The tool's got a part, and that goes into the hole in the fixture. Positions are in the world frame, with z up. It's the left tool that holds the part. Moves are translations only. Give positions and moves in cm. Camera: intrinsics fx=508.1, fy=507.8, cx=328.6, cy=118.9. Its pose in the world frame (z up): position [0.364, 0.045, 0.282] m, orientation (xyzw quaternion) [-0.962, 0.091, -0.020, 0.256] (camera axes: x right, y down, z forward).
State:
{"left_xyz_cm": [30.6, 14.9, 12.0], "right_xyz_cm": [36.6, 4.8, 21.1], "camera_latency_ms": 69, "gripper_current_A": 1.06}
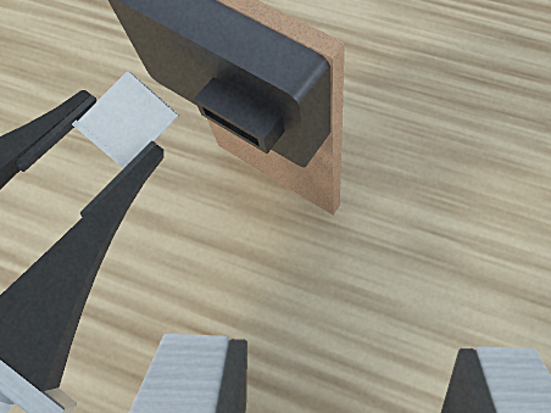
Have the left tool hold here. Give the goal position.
[30.6, 14.9, 12.0]
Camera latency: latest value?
69 ms
